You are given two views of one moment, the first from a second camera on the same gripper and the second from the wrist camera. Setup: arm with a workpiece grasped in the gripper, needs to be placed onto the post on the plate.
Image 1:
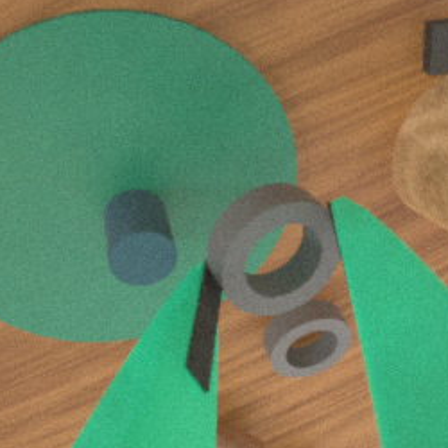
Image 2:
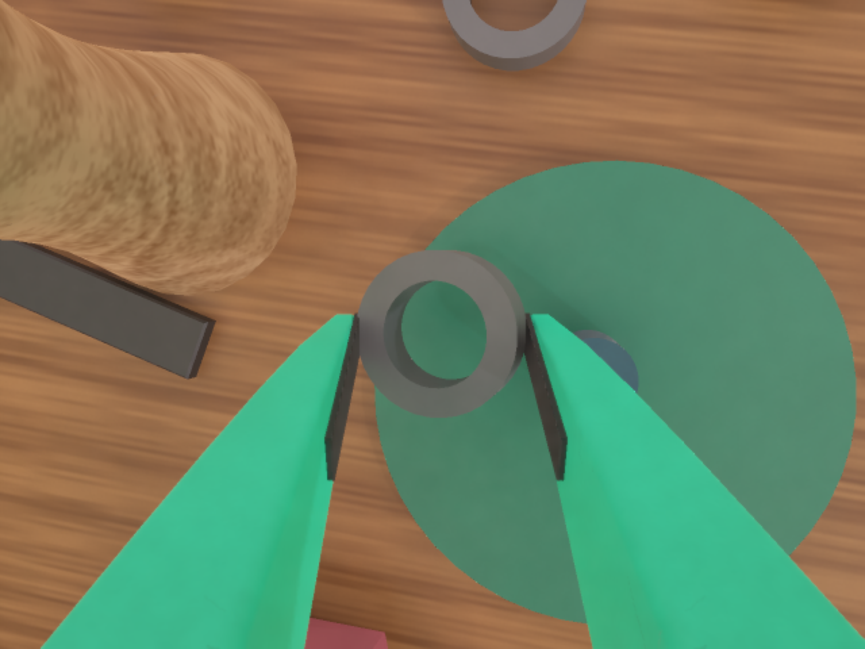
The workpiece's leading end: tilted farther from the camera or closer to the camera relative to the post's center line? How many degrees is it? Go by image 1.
4° farther

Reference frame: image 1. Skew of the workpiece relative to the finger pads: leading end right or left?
Left

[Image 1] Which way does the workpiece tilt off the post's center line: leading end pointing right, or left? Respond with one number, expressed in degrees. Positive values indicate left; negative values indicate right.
9

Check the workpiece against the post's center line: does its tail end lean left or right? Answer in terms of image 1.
Right

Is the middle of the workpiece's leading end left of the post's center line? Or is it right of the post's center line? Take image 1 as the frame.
Right

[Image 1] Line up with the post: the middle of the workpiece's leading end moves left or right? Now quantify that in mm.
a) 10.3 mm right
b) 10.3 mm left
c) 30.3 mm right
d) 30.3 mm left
d
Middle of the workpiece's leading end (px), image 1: (266, 240)
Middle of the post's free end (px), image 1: (143, 260)
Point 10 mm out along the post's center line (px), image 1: (148, 287)
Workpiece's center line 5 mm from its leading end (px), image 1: (275, 250)
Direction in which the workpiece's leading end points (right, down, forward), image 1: [-0.41, -0.50, 0.76]
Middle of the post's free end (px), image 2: (593, 381)
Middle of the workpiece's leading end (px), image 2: (449, 329)
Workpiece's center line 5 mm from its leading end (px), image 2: (441, 331)
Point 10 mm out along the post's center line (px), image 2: (598, 389)
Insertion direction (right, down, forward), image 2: [0.14, -0.08, 0.99]
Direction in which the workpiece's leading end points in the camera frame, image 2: [0.30, -0.10, 0.95]
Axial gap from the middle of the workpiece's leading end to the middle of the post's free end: 5.4 mm
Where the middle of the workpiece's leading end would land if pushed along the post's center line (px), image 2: (452, 327)
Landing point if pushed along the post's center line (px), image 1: (260, 227)

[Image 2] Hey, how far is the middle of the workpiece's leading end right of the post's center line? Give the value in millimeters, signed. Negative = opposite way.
-28.4

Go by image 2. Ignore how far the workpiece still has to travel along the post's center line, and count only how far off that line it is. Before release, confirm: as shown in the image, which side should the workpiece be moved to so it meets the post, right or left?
Right

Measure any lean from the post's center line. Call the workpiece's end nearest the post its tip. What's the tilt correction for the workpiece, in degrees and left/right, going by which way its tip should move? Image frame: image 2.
9° left

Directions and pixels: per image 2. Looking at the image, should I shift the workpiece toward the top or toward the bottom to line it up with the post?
Shift it toward the bottom of the image.

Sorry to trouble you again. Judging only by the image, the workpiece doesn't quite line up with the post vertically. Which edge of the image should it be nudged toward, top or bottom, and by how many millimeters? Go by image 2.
Bottom, 10.5 mm
